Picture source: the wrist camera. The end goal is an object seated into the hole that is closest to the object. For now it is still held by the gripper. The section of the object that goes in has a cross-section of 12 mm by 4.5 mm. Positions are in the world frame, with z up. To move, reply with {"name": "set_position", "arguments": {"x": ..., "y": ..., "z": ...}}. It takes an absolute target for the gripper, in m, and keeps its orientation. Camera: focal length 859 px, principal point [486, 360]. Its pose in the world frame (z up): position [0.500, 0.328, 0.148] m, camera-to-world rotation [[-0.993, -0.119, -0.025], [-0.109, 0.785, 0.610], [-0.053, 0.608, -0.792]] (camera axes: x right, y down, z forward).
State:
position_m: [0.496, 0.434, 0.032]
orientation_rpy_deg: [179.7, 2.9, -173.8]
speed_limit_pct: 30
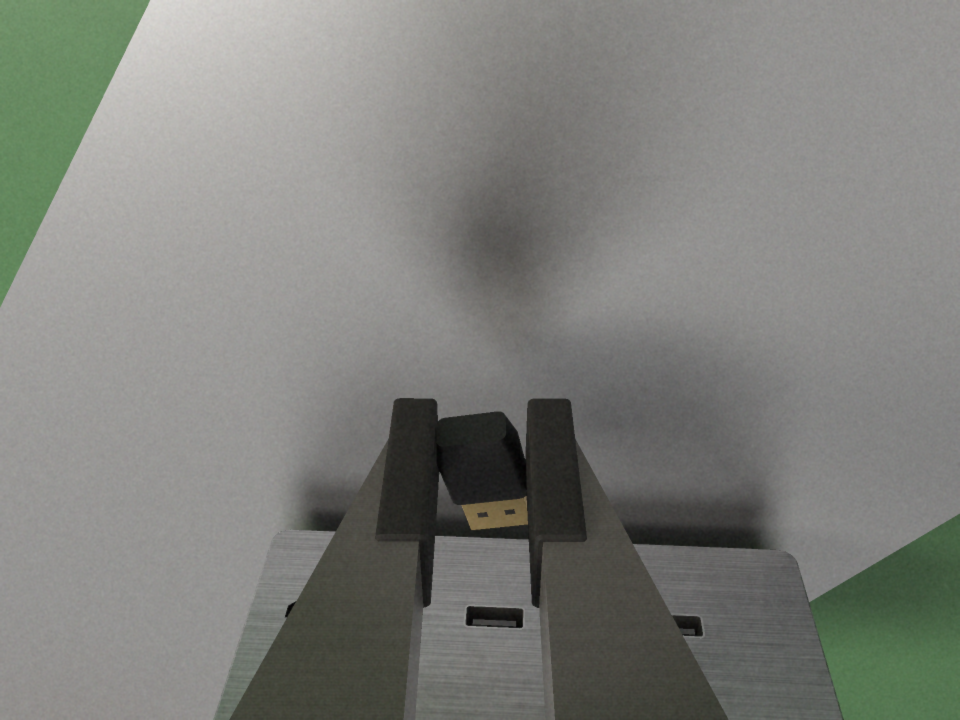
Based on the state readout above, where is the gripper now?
[0.496, 0.434, 0.032]
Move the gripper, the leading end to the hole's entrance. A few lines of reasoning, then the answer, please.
Now at [0.496, 0.434, 0.032]
Move by [-0.003, 0.034, -0.001]
x: 0.496 - 0.003 = 0.493
y: 0.434 + 0.034 = 0.468
z: 0.032 - 0.001 = 0.031
Answer: {"name": "set_position", "arguments": {"x": 0.493, "y": 0.468, "z": 0.031}}
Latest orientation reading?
[179.7, 2.9, -173.8]
